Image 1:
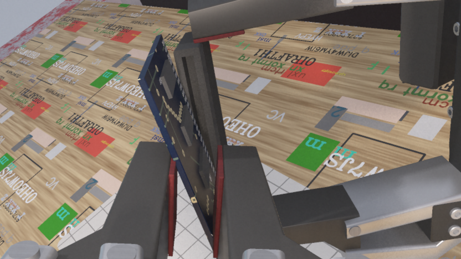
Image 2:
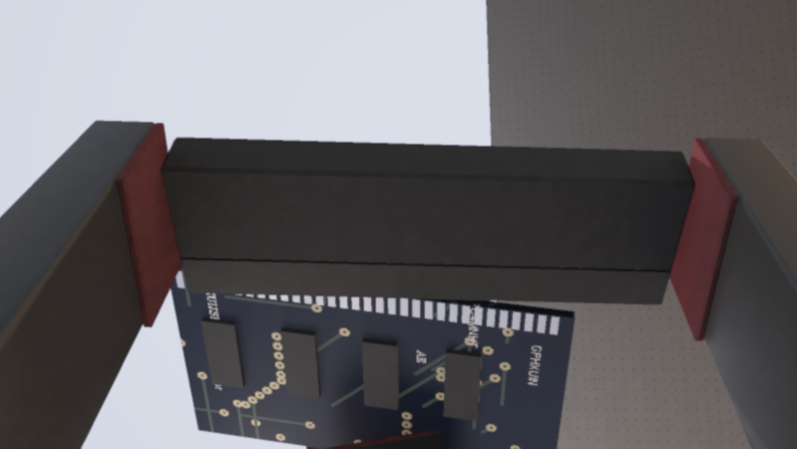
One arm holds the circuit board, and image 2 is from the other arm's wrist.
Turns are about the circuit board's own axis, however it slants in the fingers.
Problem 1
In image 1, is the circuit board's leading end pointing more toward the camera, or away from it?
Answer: Away
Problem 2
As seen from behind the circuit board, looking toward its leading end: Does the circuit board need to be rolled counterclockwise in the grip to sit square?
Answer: No
